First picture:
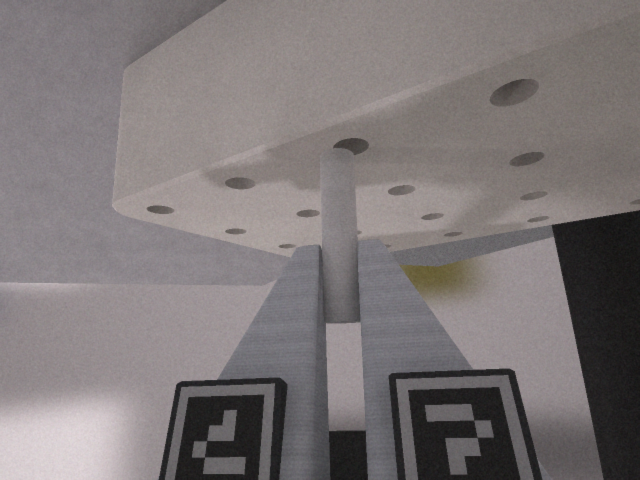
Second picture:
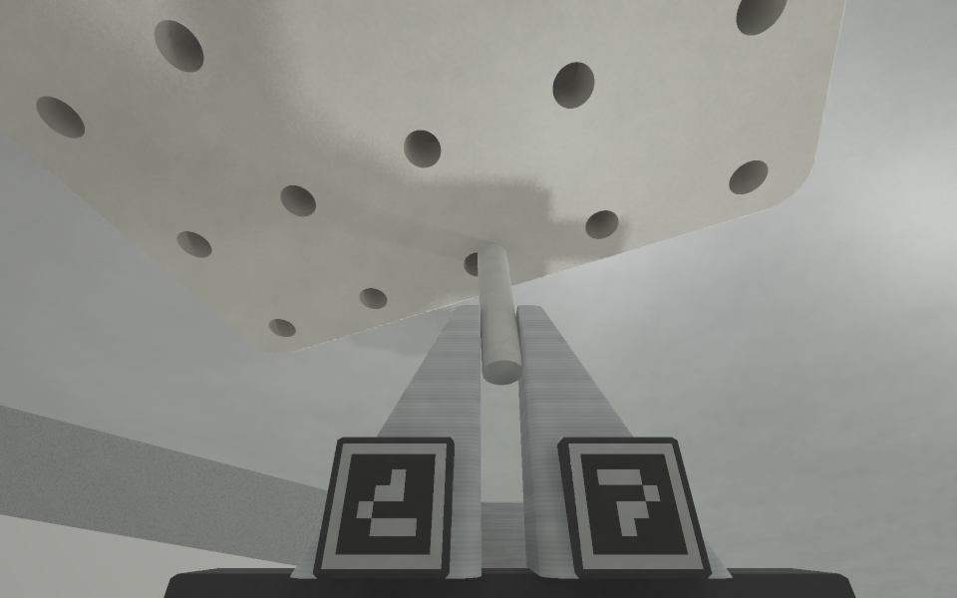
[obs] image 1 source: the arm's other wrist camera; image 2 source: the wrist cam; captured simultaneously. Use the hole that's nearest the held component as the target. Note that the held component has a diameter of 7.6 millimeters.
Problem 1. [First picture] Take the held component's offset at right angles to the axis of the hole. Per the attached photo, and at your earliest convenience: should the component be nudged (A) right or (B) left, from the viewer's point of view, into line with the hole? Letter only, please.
A
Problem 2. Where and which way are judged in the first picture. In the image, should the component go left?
No
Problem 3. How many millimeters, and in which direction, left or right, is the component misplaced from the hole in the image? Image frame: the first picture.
3.2 mm, left
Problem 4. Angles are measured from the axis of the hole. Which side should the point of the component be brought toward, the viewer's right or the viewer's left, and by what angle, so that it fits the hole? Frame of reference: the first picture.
The viewer's left, 2°
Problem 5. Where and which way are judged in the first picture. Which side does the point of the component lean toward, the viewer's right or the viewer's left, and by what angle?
The viewer's right, 2°
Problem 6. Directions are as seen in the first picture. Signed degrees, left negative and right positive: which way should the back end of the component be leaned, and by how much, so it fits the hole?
+2°
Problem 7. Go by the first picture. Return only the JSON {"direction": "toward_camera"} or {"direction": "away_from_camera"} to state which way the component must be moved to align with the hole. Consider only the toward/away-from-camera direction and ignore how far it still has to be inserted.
{"direction": "toward_camera"}
